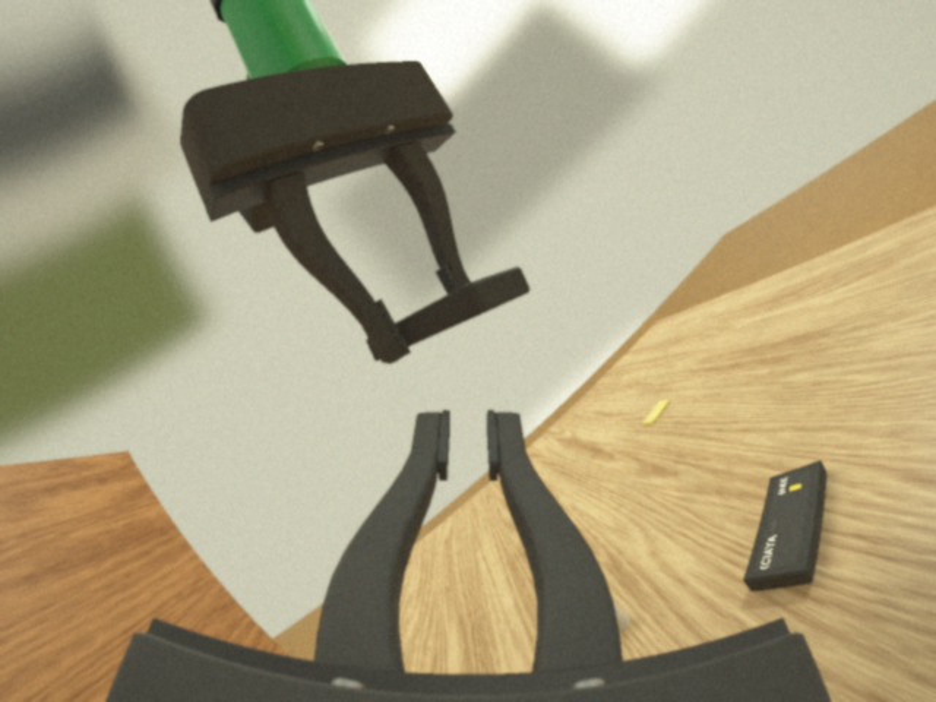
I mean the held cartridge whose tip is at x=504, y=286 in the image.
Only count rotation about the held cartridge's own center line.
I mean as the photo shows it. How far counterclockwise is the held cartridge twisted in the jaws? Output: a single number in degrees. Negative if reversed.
-6.8
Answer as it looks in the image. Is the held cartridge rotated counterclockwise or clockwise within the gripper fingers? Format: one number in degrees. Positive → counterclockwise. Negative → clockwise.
-6.8
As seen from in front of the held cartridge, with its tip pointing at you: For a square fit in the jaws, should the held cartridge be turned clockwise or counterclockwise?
Counterclockwise
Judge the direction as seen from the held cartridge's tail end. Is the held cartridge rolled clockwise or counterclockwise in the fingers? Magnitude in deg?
6.8° counterclockwise
